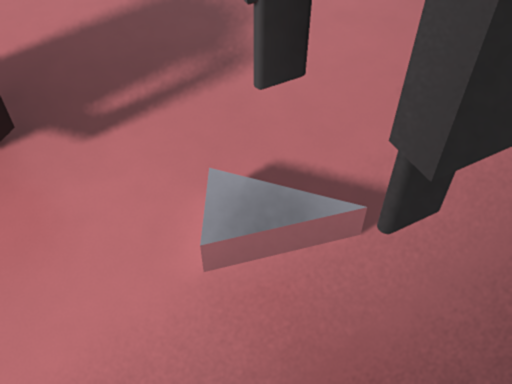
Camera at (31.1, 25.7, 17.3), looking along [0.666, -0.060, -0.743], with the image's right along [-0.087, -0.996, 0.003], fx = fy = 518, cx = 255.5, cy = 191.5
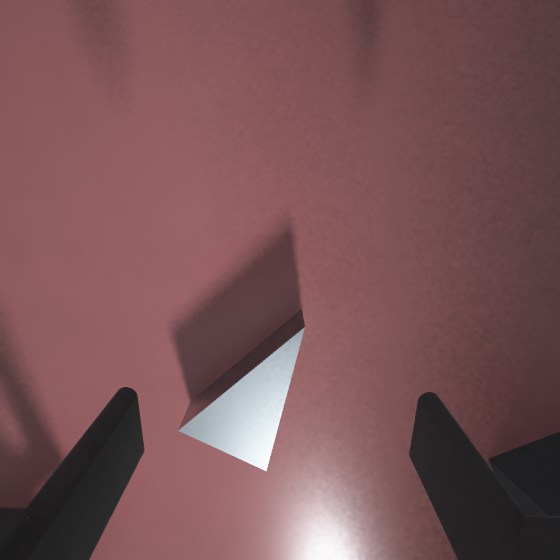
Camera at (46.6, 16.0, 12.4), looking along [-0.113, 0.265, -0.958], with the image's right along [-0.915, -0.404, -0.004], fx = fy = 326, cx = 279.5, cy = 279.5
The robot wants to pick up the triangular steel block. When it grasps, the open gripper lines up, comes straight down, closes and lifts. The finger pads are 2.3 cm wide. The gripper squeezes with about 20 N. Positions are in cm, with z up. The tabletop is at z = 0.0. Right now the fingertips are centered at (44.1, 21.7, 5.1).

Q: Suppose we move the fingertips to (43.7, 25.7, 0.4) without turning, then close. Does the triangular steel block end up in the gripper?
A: Yes

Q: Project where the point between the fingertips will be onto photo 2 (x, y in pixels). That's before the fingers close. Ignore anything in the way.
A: (251, 419)

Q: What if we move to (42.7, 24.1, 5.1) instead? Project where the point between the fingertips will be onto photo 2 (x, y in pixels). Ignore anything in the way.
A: (291, 498)

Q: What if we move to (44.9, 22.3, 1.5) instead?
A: (253, 359)

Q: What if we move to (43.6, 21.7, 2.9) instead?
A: (292, 382)

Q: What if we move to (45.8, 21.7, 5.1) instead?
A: (221, 401)
